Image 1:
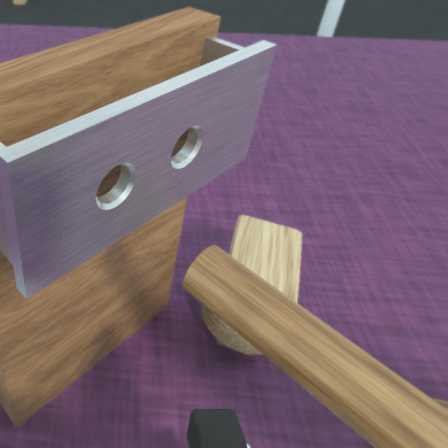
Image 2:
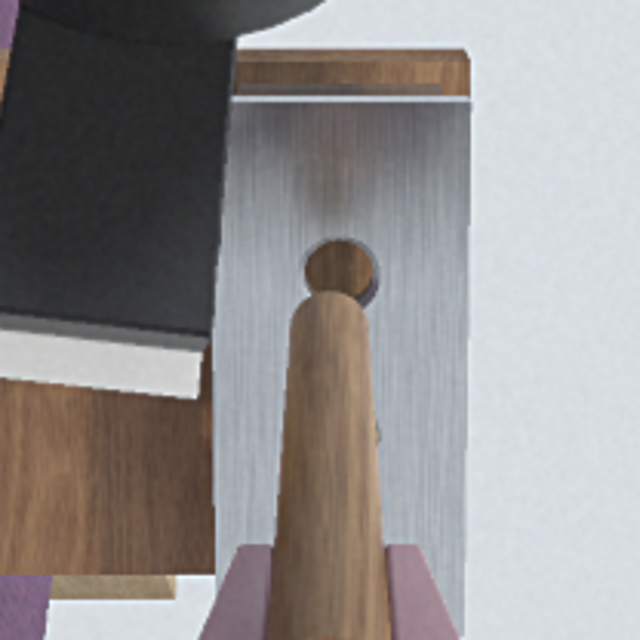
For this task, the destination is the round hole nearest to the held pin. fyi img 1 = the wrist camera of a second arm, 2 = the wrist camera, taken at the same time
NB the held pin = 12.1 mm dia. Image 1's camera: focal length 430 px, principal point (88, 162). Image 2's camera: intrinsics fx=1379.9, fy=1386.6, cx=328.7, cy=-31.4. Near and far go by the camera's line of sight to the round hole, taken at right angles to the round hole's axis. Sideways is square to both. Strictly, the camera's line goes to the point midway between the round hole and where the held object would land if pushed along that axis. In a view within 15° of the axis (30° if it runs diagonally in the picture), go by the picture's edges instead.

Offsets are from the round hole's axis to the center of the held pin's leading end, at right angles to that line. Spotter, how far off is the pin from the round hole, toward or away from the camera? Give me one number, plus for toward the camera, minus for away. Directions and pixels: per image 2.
+3 mm

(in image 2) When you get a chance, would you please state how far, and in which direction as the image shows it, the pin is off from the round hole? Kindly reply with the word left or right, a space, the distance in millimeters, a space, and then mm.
left 2 mm

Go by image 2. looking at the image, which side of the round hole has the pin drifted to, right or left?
left

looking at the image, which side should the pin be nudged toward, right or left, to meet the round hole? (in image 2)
right
